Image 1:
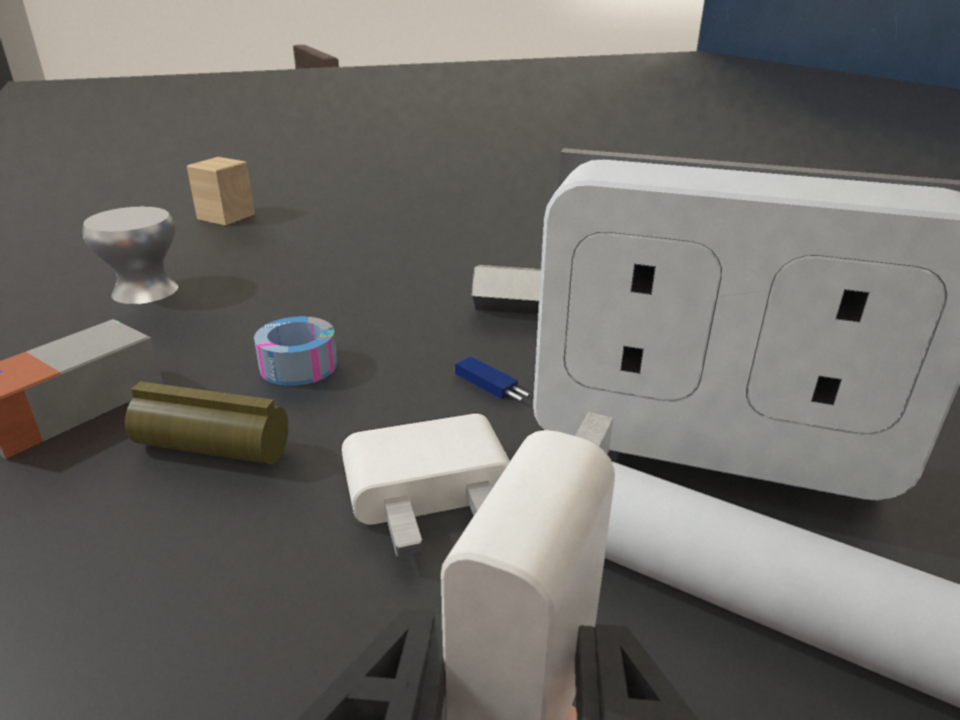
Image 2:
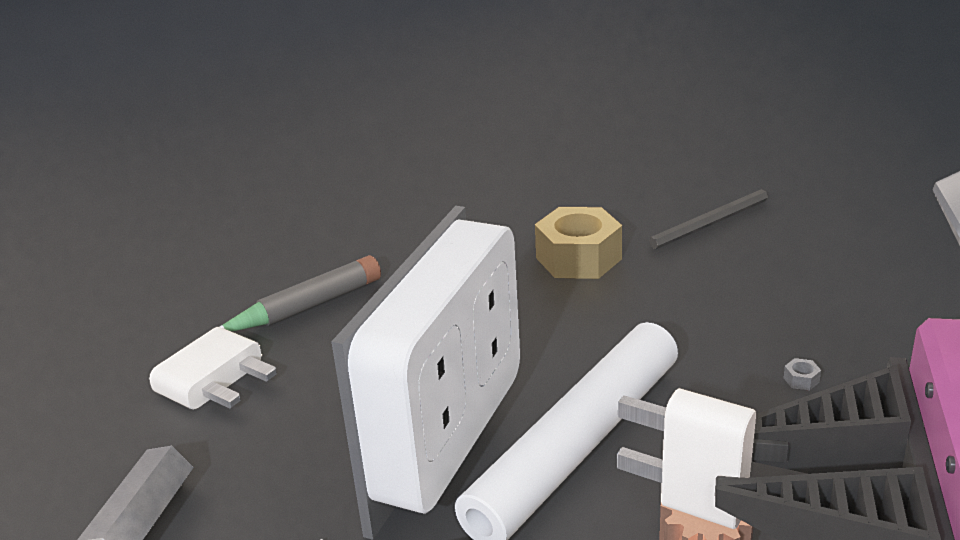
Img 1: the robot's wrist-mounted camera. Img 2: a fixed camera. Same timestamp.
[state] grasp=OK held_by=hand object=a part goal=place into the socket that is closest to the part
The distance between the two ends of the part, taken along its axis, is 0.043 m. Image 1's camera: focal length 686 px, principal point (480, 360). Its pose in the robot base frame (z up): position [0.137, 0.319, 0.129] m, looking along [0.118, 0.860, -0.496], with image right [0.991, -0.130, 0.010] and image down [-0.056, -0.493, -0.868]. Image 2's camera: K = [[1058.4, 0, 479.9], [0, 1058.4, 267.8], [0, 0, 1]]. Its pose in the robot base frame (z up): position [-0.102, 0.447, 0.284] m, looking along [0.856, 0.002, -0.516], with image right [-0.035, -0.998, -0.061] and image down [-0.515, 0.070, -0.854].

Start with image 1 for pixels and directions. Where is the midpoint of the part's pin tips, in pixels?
(593, 482)
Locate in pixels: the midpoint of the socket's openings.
(637, 320)
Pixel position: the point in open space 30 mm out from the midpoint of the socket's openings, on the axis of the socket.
(620, 381)
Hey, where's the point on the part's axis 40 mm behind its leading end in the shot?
(500, 678)
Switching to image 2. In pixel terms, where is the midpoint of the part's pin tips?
(619, 432)
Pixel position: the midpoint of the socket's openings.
(443, 393)
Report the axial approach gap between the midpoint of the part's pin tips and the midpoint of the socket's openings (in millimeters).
64 mm
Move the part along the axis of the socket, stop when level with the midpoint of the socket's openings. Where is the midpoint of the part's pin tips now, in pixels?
(443, 393)
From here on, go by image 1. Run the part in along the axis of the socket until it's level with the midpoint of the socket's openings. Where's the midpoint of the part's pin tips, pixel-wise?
(637, 321)
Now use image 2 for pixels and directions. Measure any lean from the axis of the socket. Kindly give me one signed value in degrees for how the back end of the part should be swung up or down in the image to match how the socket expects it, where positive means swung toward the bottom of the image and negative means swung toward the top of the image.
-5°
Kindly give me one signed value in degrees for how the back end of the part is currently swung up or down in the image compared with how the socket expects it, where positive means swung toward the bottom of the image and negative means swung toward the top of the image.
+5°
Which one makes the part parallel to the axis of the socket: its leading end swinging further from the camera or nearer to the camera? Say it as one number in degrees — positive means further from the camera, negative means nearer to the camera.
-5
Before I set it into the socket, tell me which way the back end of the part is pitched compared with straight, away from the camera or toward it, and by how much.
Toward the camera by 5°
